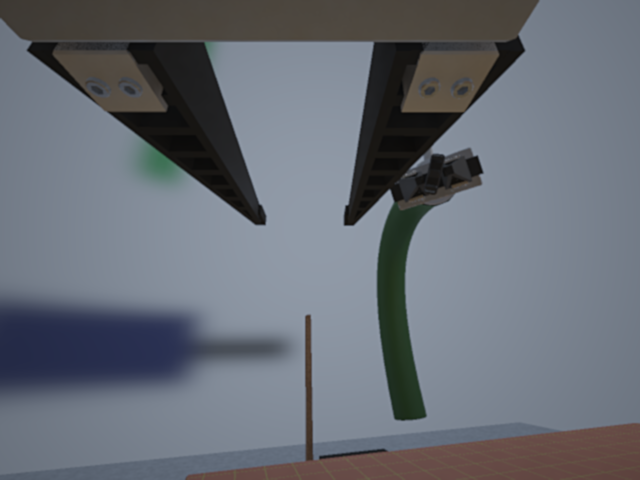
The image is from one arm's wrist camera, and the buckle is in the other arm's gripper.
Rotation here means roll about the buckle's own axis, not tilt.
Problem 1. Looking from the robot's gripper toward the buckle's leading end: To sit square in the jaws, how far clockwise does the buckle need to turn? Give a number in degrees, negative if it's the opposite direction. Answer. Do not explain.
29

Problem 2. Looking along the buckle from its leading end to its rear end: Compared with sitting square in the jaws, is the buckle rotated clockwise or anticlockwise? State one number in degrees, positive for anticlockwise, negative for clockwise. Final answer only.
-29

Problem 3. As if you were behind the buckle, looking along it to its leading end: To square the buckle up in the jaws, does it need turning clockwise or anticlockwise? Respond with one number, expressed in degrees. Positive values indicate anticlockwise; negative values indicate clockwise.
-29

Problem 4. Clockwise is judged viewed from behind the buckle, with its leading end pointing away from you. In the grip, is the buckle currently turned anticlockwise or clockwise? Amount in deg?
29° anticlockwise
